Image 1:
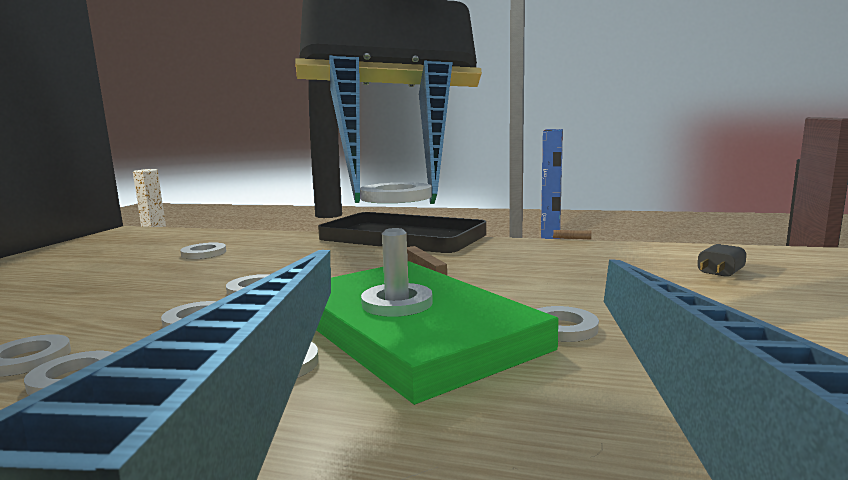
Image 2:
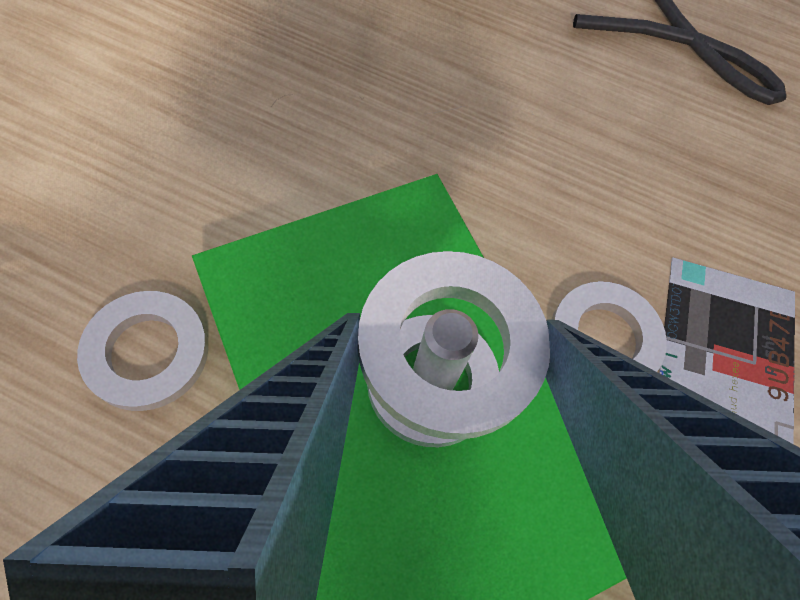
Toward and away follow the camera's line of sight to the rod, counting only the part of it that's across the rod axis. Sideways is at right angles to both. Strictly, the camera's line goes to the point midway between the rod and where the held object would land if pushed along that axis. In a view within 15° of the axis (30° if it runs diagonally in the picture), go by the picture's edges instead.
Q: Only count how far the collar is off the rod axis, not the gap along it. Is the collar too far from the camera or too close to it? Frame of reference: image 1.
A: Too far from the camera, by 11.6 mm.
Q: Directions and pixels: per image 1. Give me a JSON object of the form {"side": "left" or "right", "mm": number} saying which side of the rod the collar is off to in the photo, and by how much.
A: {"side": "right", "mm": 2.3}
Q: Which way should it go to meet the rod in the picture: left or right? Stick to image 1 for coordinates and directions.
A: Left
